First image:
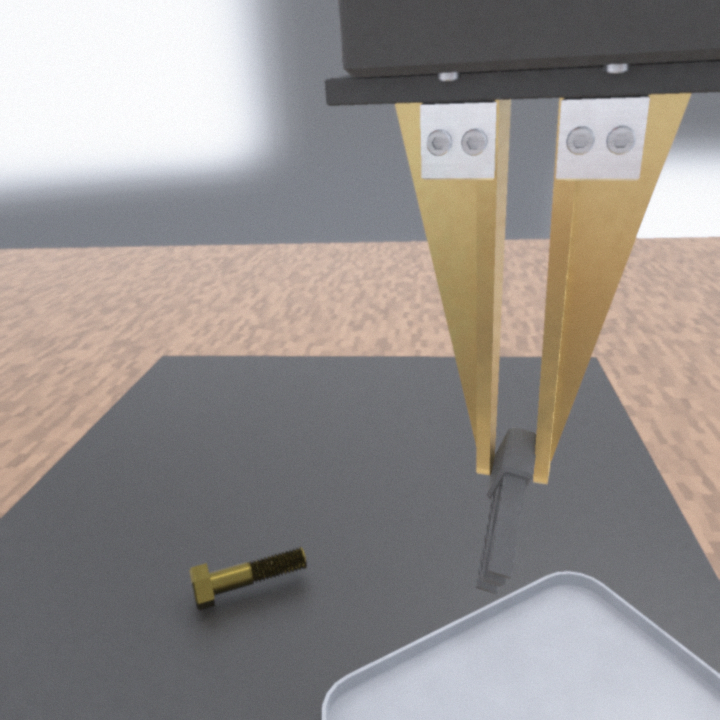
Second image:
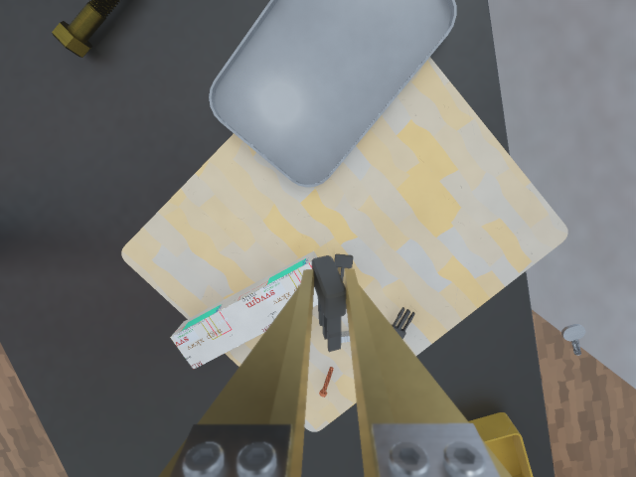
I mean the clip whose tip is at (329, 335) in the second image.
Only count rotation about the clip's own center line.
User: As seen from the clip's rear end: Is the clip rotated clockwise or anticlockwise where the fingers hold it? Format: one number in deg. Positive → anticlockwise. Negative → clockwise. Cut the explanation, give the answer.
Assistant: 16
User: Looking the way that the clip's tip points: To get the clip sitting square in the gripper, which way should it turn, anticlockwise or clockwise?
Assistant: clockwise
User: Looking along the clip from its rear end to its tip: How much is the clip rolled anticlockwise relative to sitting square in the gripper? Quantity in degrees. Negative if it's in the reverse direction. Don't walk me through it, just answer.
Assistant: 16
